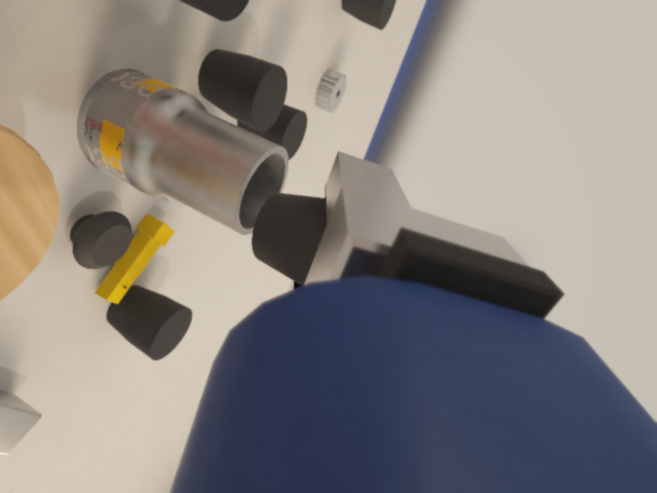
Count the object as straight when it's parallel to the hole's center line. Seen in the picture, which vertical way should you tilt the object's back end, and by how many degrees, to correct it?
Down, 8°
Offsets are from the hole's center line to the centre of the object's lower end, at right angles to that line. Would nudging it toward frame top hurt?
No
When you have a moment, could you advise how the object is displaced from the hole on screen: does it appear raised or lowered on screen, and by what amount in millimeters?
Lowered, 11.1 mm
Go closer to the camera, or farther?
Farther.
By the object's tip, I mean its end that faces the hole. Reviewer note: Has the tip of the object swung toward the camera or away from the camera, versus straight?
The tip has swung 8° away from the camera.
